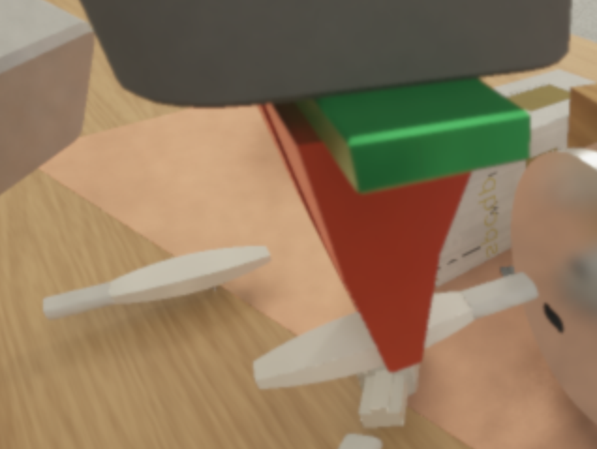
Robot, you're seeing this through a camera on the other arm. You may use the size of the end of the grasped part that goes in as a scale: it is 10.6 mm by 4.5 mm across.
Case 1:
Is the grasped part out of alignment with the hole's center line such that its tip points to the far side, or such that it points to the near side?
Near side
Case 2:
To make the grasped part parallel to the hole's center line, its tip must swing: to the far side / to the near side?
Far side
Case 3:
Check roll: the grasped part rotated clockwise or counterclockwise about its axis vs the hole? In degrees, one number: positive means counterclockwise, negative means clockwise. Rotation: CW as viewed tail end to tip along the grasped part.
+6.2
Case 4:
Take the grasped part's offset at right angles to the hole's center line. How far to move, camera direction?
9.9 mm away from the camera.
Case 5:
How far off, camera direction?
9.9 mm too close to the camera.
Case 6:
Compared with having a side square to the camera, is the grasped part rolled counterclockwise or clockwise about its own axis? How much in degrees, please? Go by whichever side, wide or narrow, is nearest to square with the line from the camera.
35.0° clockwise
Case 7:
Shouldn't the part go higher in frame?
No
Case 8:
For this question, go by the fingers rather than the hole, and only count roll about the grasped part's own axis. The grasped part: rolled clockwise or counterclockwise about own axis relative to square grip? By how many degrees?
6.4° counterclockwise
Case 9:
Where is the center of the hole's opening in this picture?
(553, 317)
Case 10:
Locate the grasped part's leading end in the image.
(529, 284)
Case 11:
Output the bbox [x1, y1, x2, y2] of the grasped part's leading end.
[522, 272, 537, 297]
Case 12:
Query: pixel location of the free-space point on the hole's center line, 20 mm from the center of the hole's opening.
(492, 340)
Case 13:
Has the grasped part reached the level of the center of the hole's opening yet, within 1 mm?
No
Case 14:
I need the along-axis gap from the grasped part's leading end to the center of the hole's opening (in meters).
0.0080
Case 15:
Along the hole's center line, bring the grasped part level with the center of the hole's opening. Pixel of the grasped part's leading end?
(554, 276)
